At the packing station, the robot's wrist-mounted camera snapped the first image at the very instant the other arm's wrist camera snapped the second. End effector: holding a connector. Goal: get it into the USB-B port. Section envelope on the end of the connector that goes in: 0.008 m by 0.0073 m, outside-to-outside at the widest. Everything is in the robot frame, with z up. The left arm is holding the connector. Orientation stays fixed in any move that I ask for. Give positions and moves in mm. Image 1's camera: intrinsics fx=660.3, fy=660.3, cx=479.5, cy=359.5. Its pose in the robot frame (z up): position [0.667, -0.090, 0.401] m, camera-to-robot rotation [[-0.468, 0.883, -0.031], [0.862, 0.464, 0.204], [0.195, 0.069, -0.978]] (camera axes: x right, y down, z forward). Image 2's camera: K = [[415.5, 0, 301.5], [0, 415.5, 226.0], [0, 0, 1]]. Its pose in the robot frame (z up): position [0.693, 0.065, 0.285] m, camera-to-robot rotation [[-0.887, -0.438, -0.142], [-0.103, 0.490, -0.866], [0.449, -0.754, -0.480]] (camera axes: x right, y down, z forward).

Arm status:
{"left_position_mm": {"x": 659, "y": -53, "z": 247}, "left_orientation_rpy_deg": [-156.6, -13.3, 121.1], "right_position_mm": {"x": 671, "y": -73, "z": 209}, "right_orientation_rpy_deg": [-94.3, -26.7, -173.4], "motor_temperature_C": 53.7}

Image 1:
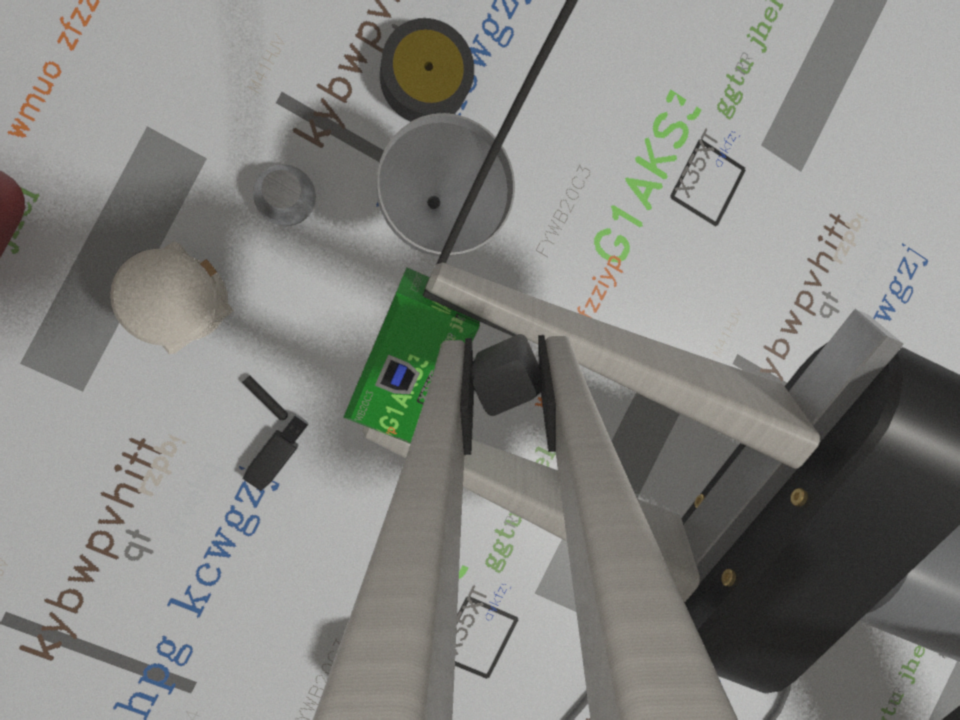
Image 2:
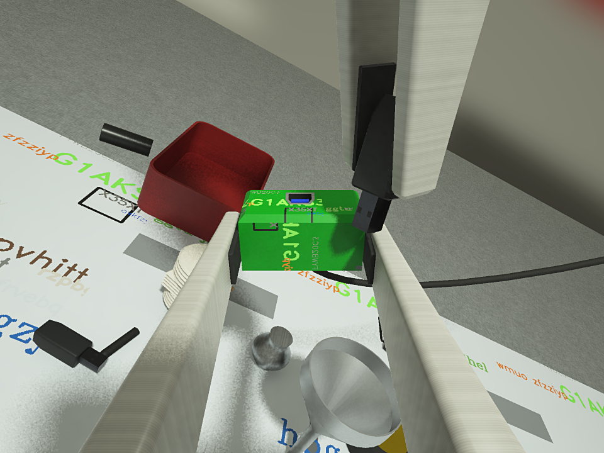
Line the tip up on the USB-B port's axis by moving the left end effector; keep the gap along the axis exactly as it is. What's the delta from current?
{"x": 20, "y": -22, "z": -10}
